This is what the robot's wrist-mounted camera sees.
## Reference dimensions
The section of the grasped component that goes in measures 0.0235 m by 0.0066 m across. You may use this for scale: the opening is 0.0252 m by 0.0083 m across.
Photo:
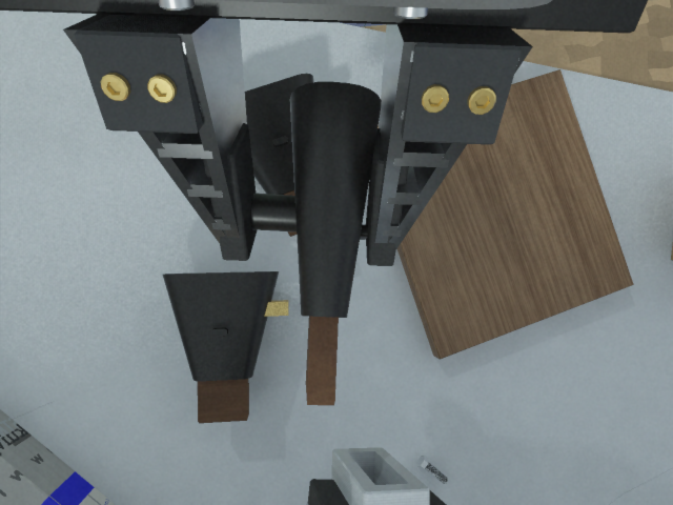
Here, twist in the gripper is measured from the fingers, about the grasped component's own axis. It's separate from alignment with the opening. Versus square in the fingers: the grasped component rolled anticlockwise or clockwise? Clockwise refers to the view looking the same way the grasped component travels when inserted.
anticlockwise

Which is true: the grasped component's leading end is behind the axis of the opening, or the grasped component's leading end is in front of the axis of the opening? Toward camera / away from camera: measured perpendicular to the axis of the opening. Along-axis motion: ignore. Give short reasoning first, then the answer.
Tip at (318, 395), opening at (375, 466)
Gap along the axis ≈ 17.8 mm
Pushed straight in, it lands at (315, 469)
Its miss has a component of 6.3 px toward the viewer
Scale that way ≈ 1.32 px/mm
Offset = 6.3 / 1.32 = 4.8 mm
So: in front

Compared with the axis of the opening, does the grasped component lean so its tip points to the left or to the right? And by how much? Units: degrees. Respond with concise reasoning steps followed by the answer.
Tip at (318, 395)
50 mm back along its center line: (327, 208)
If it were straight, that would be at (326, 209)
The difference has a component of 0.7 px to the right
At about 3.59 px/mm, that's 0.7 / 3.59 = 0.2 mm
Its rear end leans asin(0.2 / 50) = 0° that way
So: 0°

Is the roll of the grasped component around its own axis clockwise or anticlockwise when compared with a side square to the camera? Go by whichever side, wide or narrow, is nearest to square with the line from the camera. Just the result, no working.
anticlockwise

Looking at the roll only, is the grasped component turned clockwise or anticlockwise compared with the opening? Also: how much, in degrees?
clockwise, 8°

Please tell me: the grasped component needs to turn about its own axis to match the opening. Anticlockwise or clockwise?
anticlockwise

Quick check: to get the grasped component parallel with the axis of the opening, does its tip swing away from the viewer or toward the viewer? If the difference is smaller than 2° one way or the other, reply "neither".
neither
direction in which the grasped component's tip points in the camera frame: [-0.04, 0.99, -0.14]
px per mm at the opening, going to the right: 3.8
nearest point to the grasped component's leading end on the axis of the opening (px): (376, 395)
